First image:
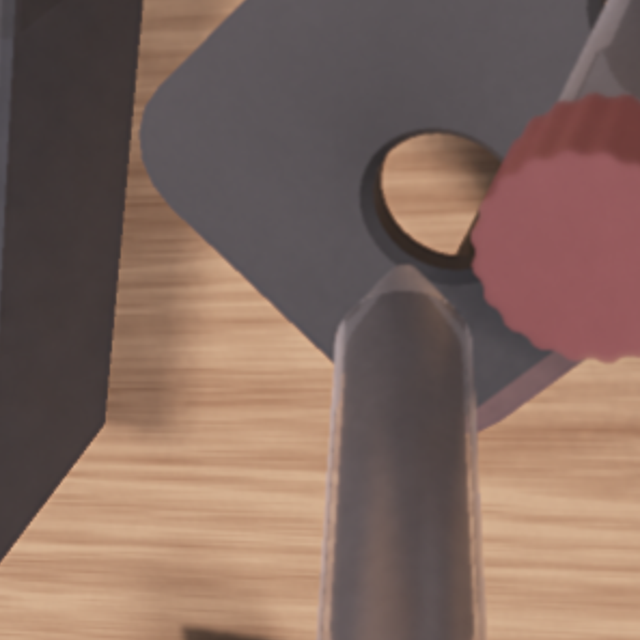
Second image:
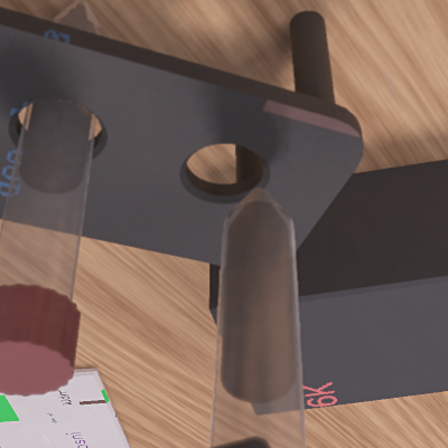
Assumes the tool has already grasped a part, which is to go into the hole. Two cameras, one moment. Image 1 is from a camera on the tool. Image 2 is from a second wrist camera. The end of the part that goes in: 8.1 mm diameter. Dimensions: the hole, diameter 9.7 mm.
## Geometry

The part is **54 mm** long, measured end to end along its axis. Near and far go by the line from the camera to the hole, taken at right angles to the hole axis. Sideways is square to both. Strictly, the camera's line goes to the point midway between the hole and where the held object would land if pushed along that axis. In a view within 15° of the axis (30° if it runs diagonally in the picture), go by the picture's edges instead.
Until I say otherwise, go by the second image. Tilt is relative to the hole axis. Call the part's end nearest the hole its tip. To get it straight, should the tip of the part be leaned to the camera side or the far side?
Lean it 16° to the camera side.
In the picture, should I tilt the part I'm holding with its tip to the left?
Yes
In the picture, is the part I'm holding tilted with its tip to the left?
No
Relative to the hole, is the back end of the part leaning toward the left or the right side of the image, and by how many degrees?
Toward the left side, 2 degrees
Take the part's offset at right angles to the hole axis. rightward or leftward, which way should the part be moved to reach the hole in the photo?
leftward
